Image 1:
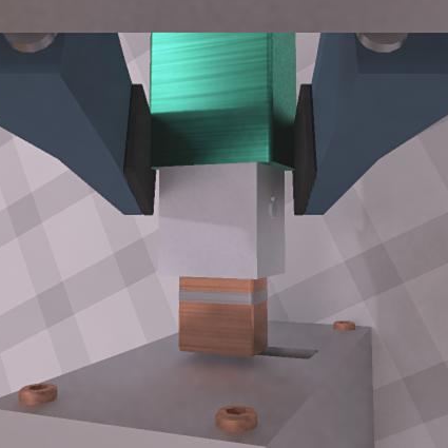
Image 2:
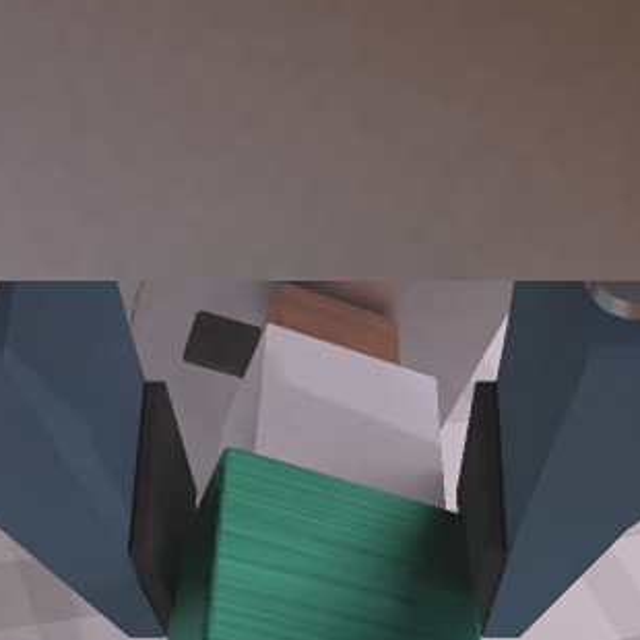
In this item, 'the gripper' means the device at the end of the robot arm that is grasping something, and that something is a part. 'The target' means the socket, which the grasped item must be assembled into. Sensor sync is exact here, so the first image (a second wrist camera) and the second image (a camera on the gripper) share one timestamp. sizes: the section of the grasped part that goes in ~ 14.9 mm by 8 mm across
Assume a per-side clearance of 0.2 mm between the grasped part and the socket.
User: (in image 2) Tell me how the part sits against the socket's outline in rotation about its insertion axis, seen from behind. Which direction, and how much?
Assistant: Clockwise, 2 degrees
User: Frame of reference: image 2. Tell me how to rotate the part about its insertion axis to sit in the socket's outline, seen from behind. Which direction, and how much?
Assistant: Counterclockwise, 2 degrees
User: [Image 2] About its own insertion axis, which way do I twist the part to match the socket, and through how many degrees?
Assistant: Counterclockwise, through 2 degrees.
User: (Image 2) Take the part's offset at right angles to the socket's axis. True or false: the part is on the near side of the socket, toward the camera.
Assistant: True
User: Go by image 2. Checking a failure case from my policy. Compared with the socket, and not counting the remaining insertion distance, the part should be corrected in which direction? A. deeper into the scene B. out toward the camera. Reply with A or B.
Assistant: A
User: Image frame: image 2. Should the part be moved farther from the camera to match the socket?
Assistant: Yes
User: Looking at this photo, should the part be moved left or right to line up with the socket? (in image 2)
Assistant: It should be moved left.
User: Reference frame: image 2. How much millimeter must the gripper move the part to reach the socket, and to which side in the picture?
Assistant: 9.4 mm to the left
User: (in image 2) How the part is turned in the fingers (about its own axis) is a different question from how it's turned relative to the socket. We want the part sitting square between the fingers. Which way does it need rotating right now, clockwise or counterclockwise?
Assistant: It needs rotating counterclockwise, by 22°.
